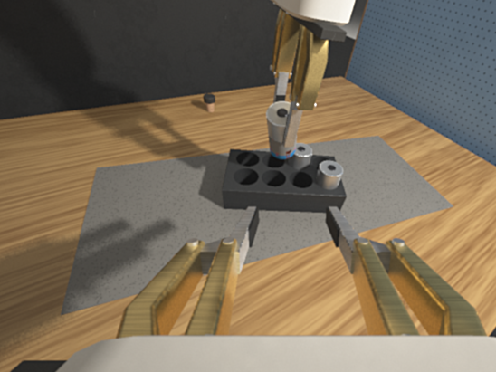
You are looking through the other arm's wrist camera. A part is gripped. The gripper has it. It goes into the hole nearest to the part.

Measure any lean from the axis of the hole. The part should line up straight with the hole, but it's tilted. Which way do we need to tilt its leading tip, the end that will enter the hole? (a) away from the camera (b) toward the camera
b
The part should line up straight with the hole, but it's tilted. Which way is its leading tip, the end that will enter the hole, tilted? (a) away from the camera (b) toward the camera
a
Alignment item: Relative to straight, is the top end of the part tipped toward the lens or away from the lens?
The top end is tipped 20° toward the lens.
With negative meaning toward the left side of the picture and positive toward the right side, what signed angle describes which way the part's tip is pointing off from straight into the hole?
+5°
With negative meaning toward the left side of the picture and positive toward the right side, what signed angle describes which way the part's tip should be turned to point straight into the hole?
-5°
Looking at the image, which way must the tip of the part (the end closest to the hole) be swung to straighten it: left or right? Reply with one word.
left
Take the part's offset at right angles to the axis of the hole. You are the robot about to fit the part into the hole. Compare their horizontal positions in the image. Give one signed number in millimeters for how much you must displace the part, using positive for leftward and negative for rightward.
+6 mm
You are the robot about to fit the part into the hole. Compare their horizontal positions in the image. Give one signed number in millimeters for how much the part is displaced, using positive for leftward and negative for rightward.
-6 mm
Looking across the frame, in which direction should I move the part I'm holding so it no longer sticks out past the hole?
To the left.
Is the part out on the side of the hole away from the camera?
Yes
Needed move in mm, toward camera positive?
4 mm
